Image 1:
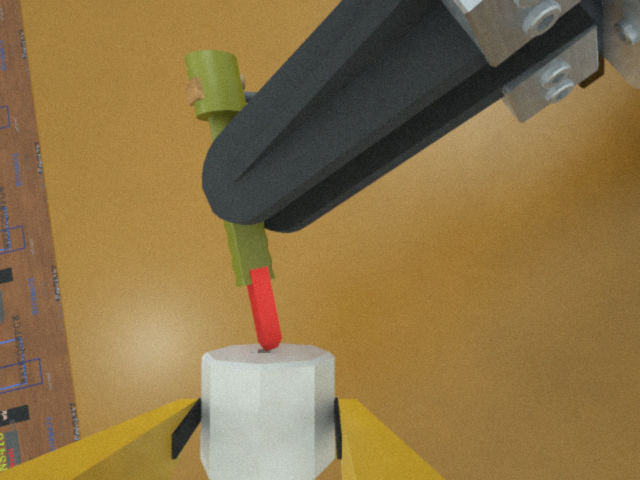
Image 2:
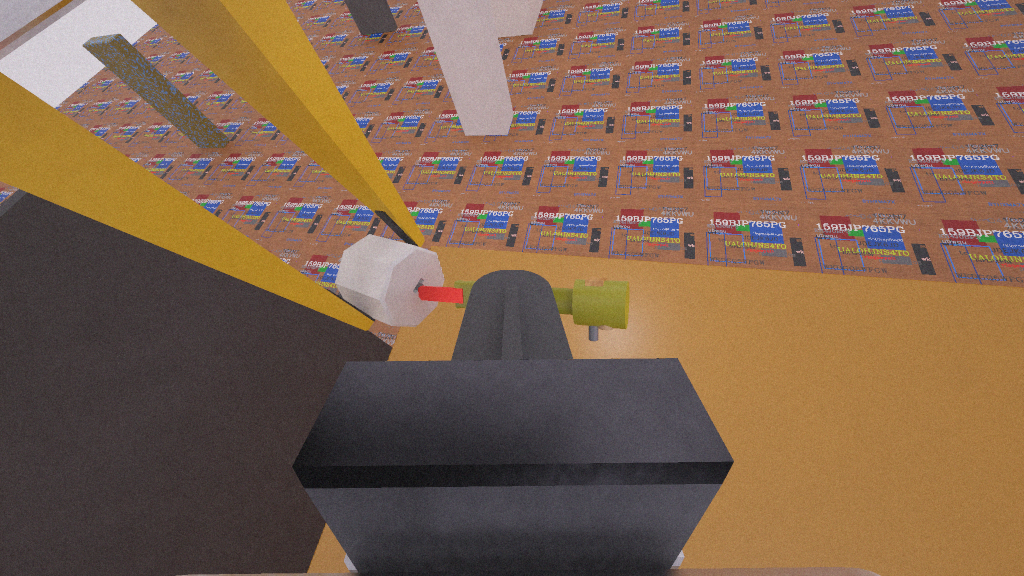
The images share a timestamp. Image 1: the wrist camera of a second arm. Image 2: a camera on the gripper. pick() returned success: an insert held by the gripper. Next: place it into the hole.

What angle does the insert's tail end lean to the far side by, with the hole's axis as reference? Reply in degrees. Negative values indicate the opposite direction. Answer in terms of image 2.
1
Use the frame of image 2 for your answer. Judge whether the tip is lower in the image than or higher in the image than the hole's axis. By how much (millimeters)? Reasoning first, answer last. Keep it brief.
Tip at [421, 291], hole at [421, 288]
Gap along the axis ≈ 0.4 mm
Pushed straight in, it lands at [420, 291]
Its miss has a component of 3.4 px toward the bottom of the picture
Scale that way ≈ 3.04 px/mm
Offset = 3.4 / 3.04 = 1.1 mm
So: Lower, 1.1 mm
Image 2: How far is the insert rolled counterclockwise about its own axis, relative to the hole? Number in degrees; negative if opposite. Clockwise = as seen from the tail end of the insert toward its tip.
40
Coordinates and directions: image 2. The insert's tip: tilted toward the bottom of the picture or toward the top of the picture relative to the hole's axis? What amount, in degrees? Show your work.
Tip at [421, 291]
50 mm back along its center line: [568, 301]
If it were straight, that would be at [559, 337]
The difference has a component of 37.6 px toward the top of the picture
At about 3.74 px/mm, that's 37.6 / 3.74 = 10.1 mm
Its tail end leans asin(10.1 / 50) = 12° that way, so its tip points toward the bottom of the picture
So: Down, 12°
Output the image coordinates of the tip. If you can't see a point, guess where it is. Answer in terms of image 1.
[269, 348]
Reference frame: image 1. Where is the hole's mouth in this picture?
[264, 351]
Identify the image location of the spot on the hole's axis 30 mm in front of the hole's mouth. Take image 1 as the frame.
[265, 213]
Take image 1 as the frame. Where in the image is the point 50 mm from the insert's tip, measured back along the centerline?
[224, 125]
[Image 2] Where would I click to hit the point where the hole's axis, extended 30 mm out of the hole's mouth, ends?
[496, 312]
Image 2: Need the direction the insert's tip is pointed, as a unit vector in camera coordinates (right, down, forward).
[-0.91, -0.05, 0.42]
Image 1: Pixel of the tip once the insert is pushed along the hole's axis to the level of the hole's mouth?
[269, 350]
